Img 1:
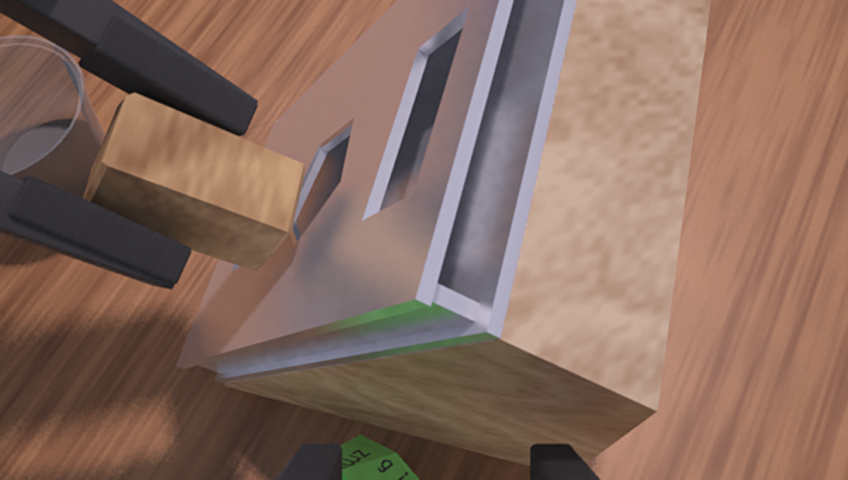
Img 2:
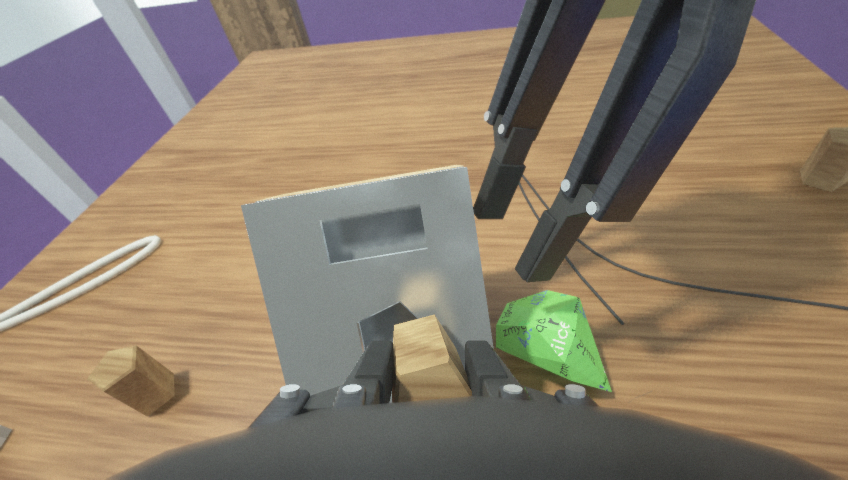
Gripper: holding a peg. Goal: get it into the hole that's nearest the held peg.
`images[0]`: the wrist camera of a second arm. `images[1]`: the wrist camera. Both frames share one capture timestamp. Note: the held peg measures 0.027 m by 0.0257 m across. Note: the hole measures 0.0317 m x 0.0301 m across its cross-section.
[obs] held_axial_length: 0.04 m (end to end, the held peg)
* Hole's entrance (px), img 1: (317, 181)
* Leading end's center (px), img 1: (280, 214)
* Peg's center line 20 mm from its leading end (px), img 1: (196, 182)
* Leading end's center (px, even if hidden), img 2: (420, 344)
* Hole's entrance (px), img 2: (394, 339)
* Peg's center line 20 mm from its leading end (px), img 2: (425, 368)
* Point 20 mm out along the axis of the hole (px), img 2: (390, 364)
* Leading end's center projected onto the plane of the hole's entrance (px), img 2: (420, 338)
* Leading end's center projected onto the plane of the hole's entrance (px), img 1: (300, 223)

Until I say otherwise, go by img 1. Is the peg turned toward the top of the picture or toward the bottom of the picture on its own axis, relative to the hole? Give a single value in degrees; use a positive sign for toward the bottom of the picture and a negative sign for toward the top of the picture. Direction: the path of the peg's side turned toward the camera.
14

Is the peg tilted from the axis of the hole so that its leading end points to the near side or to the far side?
Far side

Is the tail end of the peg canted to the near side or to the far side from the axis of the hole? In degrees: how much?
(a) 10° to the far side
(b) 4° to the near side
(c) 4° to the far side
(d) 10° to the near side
b

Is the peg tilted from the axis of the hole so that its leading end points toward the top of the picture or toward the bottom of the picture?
Up

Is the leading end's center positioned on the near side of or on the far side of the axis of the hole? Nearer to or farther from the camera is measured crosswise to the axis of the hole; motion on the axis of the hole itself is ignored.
Near side

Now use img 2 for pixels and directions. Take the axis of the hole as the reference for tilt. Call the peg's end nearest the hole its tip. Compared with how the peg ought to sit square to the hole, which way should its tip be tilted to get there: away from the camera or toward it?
Toward it

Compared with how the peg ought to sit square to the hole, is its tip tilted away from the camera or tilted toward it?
Away from the camera
